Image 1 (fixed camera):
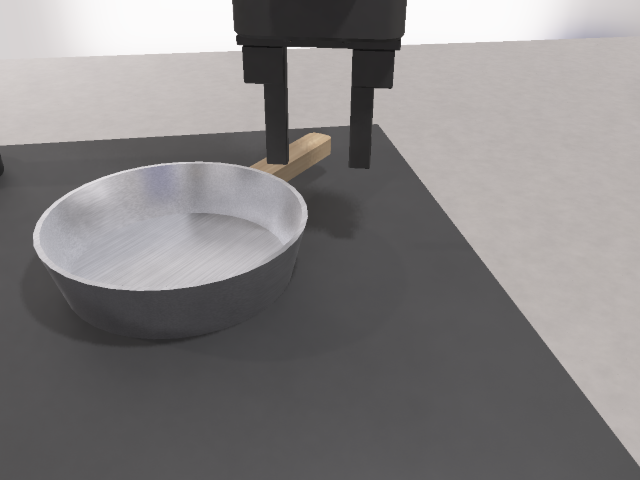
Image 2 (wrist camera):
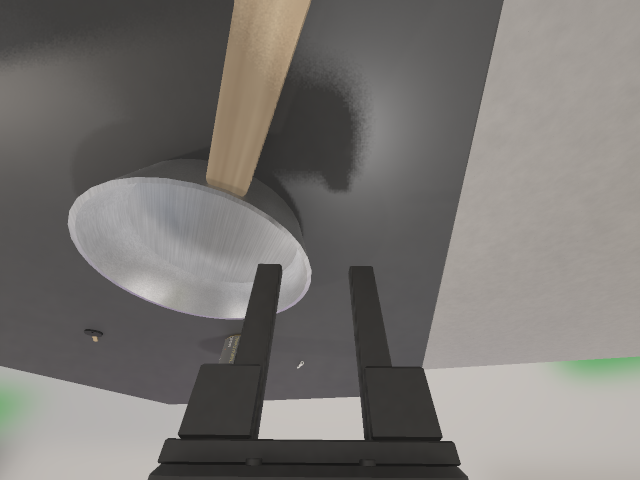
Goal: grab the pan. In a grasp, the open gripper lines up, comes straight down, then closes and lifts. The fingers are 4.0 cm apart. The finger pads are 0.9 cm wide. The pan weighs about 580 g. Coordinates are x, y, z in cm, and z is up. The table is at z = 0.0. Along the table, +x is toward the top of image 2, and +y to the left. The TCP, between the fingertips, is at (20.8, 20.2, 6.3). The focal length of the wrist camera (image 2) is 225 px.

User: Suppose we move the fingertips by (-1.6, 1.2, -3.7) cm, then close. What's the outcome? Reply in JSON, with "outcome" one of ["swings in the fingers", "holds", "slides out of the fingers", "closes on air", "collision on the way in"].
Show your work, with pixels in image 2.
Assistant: Open fingertips: (275, 241) and (327, 243)
Their height above the table: 2.7 cm
Way in: clear.
The fingers overlap it by 1.4 cm from their tips.
Width at the pads: 0.8 cm
Once gripped, the pads press on it about 20° from head-on.
Weight: about 580 g
Center of mass: (217, 242), 7.6 cm horizontally from the middle of where it's gripped
That's more twist than the pads can resist.
Answer: {"outcome": "swings in the fingers"}

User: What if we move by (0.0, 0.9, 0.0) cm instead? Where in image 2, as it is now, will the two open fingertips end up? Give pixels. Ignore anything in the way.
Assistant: (266, 268) and (333, 270)

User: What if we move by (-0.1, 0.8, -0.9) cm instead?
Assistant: (270, 257) and (334, 258)

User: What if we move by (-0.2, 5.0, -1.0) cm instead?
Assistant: (205, 257) and (268, 259)

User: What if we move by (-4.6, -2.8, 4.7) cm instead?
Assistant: (327, 378) and (394, 379)

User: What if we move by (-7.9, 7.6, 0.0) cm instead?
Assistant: (205, 324) and (252, 324)

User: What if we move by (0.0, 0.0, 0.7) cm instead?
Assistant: (280, 278) and (349, 280)
